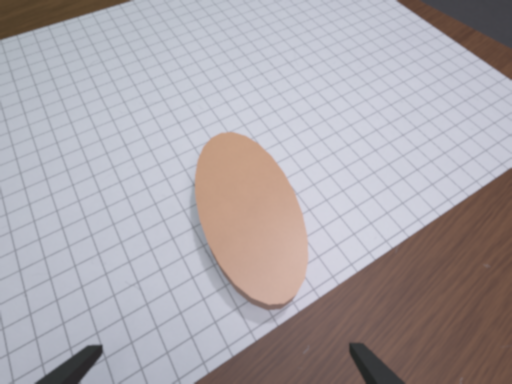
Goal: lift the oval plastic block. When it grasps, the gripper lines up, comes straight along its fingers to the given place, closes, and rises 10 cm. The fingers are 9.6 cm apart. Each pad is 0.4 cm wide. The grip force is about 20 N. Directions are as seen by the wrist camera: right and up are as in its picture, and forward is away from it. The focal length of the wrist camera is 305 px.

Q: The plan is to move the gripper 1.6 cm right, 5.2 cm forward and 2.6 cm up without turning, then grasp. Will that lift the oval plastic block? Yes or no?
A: Yes
